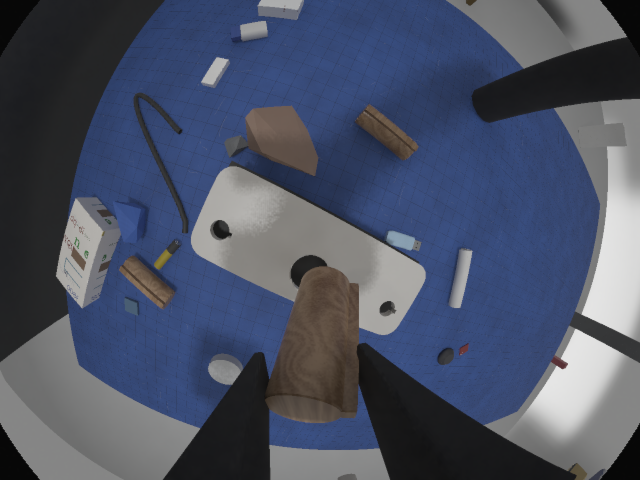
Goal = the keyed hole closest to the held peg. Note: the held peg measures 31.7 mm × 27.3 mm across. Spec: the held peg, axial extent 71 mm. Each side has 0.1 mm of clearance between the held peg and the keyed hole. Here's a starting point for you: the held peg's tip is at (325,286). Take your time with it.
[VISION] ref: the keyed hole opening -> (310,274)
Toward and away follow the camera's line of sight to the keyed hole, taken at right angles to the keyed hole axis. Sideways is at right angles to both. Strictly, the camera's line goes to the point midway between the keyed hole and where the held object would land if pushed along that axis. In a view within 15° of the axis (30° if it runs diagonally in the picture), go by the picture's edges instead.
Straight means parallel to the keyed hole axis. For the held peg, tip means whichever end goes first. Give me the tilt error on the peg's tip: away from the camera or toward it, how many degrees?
Toward the camera, 11.1°

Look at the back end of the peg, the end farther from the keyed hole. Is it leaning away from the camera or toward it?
Away

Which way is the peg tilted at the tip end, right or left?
Right

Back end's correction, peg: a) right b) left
a

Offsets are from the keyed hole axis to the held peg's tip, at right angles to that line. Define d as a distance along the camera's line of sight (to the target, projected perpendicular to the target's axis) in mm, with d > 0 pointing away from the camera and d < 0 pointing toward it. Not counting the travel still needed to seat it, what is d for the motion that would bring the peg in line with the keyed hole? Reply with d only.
1.7

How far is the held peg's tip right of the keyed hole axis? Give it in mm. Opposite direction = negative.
5.8

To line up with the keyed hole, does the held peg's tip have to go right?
No

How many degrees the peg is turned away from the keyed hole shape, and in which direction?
30.0° counterclockwise

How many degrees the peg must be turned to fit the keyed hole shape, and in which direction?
30.0° clockwise
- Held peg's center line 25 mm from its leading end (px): (319,319)
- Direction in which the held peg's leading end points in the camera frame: [0.13, -0.45, 0.89]
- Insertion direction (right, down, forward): [-0.15, -0.16, 0.98]
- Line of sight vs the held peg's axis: 38.7°
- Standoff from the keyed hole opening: 33.0 mm
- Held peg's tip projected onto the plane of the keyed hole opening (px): (317,269)
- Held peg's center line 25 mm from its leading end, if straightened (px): (335,305)
